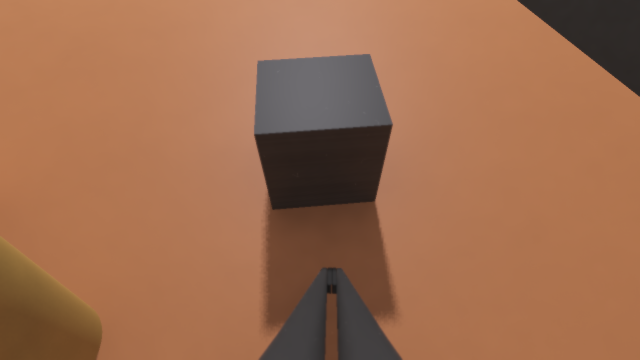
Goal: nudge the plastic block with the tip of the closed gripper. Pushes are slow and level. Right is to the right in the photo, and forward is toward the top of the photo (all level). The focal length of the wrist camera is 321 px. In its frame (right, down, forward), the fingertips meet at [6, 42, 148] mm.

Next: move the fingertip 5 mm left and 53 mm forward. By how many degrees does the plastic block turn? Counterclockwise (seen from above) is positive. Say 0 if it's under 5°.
0
